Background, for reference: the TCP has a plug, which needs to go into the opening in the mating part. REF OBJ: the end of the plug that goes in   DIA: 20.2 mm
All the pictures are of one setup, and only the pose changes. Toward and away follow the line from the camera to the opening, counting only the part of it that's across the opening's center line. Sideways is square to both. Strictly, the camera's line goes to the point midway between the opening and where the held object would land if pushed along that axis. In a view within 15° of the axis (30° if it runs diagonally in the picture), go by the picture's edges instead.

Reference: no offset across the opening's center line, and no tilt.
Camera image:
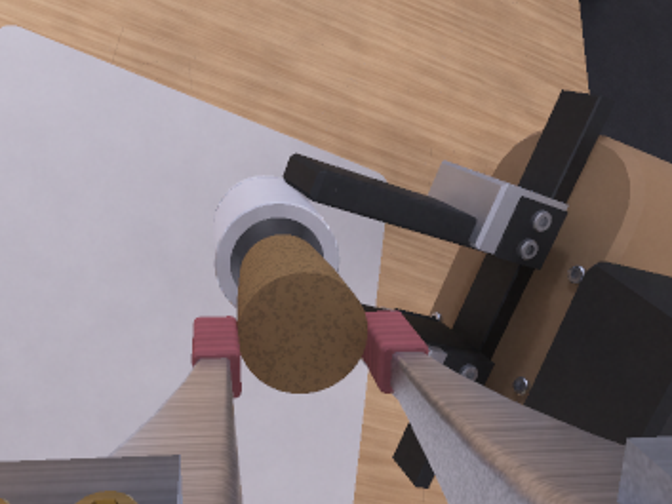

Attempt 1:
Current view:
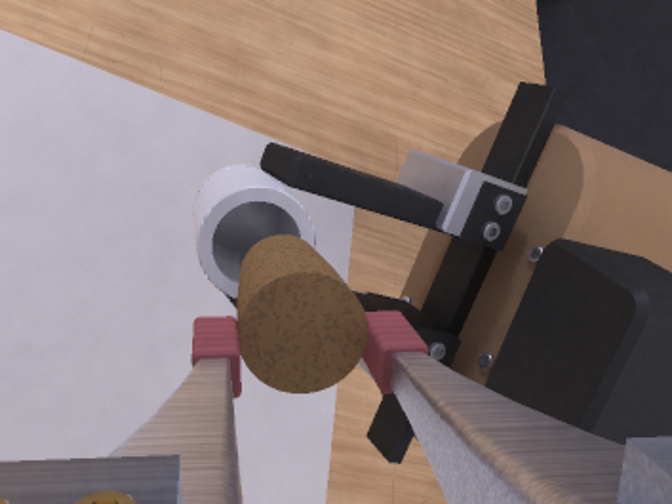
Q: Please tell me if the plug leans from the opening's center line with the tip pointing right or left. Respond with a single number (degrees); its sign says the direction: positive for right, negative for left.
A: +3
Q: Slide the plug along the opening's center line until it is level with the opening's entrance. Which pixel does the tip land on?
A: [270, 253]

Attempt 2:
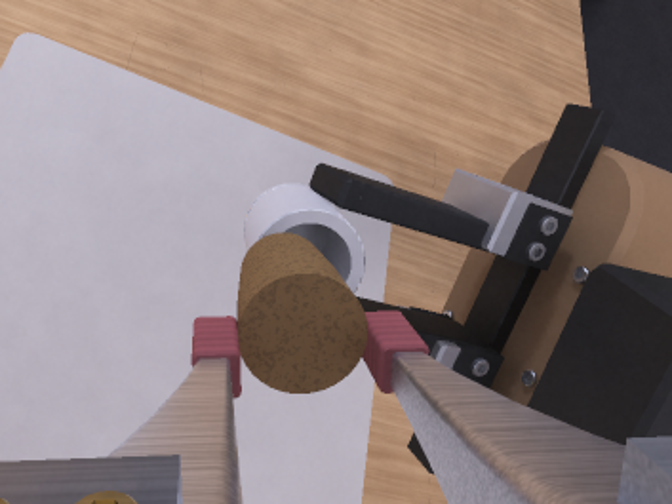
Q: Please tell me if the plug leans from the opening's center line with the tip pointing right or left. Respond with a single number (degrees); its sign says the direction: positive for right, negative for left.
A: +1
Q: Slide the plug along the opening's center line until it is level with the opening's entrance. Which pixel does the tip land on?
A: [272, 246]

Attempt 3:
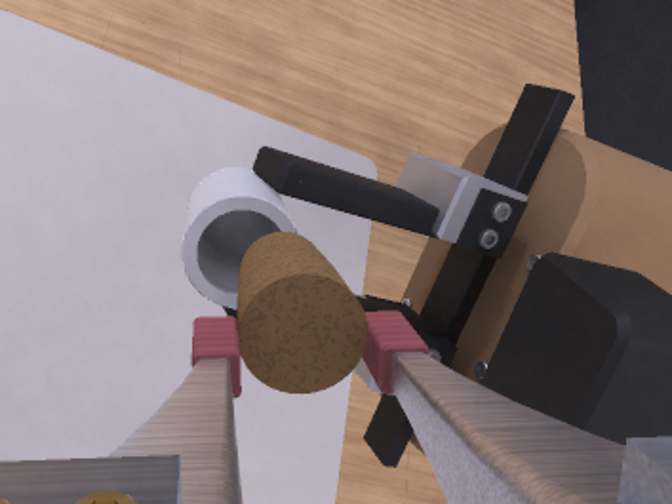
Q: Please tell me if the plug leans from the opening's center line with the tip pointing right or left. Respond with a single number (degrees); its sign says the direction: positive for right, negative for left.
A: 0
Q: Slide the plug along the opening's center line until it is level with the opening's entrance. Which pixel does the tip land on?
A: [274, 250]

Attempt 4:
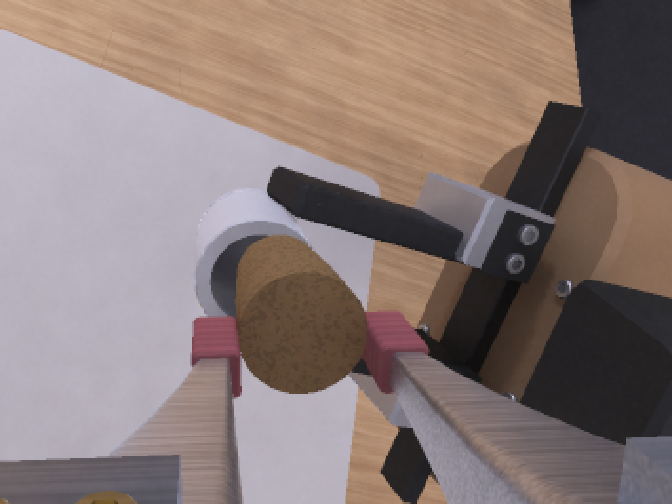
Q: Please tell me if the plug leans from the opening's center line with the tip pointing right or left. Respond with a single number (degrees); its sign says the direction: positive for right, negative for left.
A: -1
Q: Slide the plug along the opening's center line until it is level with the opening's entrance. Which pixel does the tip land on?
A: [275, 268]

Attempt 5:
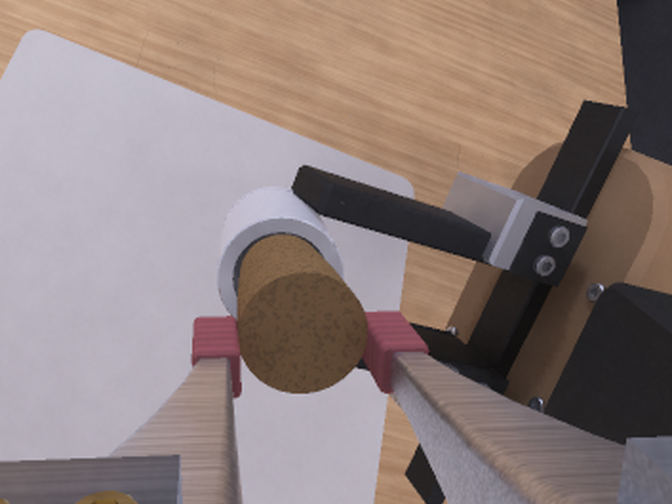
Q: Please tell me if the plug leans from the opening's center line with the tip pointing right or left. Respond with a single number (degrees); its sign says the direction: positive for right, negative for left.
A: -3
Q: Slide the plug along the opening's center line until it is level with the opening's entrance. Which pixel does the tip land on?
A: [279, 267]

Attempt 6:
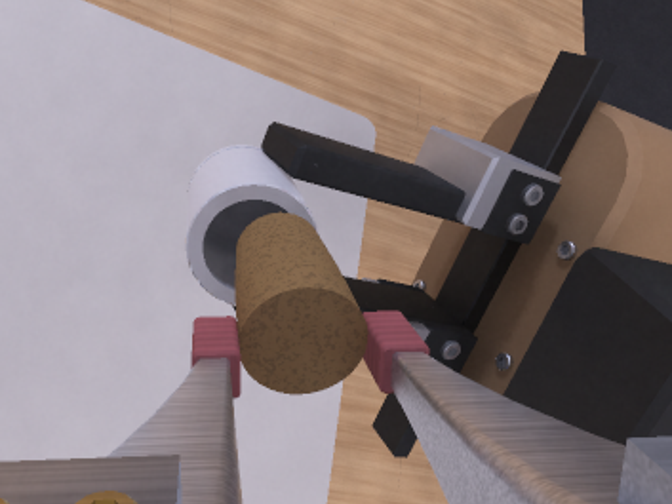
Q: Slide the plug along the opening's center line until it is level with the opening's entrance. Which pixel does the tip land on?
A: [277, 247]

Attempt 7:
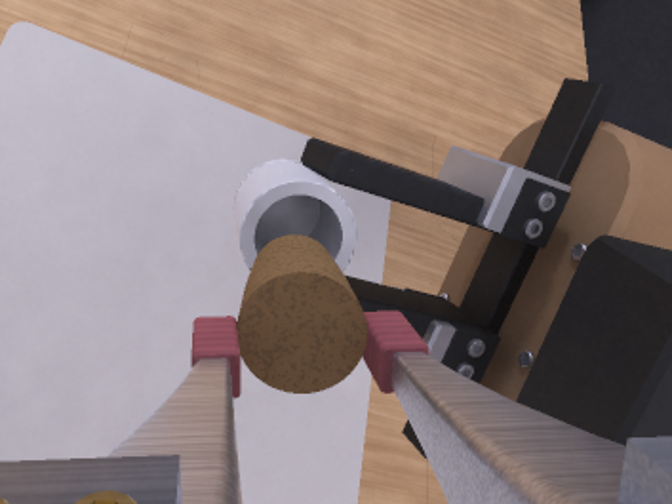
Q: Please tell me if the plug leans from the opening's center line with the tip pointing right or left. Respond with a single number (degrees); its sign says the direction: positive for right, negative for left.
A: +5
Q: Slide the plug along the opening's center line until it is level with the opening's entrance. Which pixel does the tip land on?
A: [283, 251]
